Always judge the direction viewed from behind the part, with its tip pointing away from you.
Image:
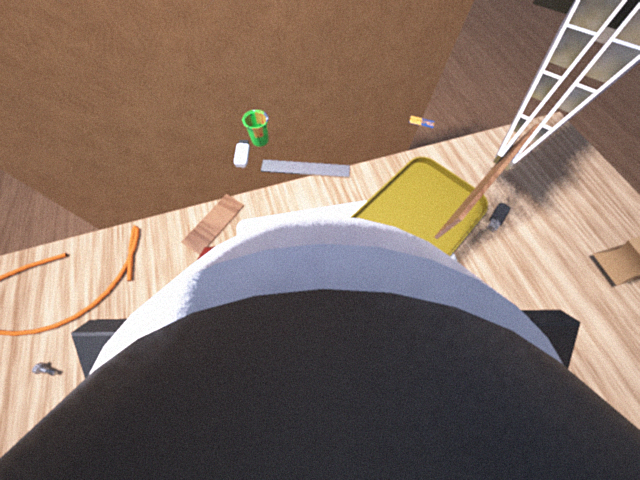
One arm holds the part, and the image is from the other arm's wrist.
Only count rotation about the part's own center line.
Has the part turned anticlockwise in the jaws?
Yes
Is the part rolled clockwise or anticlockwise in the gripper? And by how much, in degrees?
7° anticlockwise
